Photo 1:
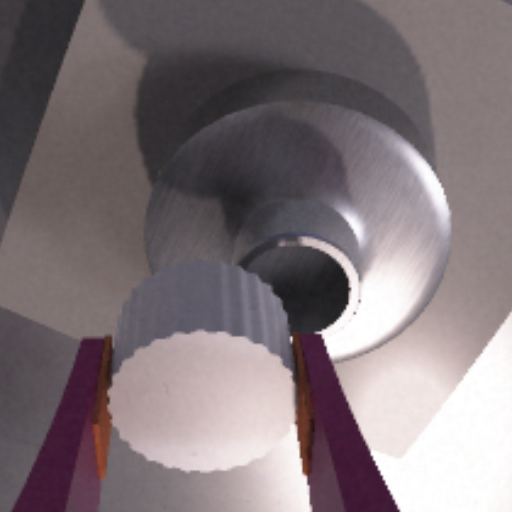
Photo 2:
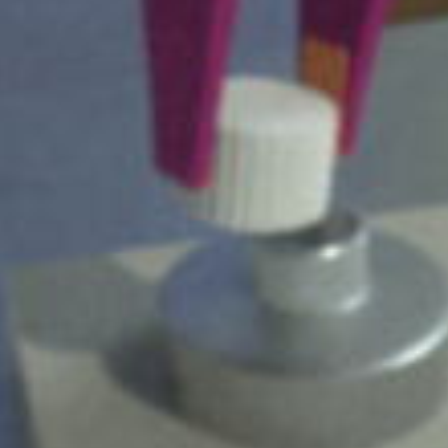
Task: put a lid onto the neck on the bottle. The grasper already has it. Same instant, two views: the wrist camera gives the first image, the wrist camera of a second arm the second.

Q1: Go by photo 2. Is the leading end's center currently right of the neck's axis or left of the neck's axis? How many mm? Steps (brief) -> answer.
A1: Leading end at [249, 198], neck at [307, 223]
Gap along the axis ≈ 12.9 mm
Pushed straight on, it lands at [250, 251]
Its miss has a component of 56.4 px left
Scale that way ≈ 4.53 px/mm
Offset = 56.4 / 4.53 = 12.5 mm
Final answer: 12.5 mm left
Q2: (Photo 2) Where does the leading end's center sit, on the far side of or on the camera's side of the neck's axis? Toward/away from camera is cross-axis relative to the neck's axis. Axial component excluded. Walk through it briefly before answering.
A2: Photo 2: leading end at [249, 198], neck at [307, 223]
Photo 1: leading end at [202, 332], neck at [295, 292]
Let g be the gap along the axis, d the offset away from photo 2's camera, and s the offset to the right in photo 2
s ≈ -12.5 mm
In photo 2 it looks 5.2 mm out along the axis: 0.87 g + 0.49 d + 0.01 s = 5.2
In photo 1 it looks 8.5 mm out along the axis: 0.55 g - 0.65 d + 0.52 s = 8.5
Solving: g = 12.9 mm, d = -12.1 mm
Final answer: Camera's side
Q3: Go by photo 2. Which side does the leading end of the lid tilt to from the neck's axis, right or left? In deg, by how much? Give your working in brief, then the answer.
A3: Leading end at [249, 198]
20 mm back along its center line: [257, 111]
If it were straight, that would be at [248, 113]
The difference has a component of 9.4 px right
At about 4.82 px/mm, that's 9.4 / 4.82 = 2.0 mm
Its back end leans asin(2.0 / 20) = 6° that way, so its leading end points left
Final answer: 6° left
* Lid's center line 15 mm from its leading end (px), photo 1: [203, 382]
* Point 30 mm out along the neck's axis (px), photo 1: [290, 387]
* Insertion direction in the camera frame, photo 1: [0.13, -0.37, 0.92]
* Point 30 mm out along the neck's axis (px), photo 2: [307, 101]
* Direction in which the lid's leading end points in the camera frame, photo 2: [-0.08, 0.92, 0.39]
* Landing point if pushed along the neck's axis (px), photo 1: [210, 295]
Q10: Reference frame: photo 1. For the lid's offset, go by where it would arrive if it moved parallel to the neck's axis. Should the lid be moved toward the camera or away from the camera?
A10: toward the camera
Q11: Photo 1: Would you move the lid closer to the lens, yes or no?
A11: Yes
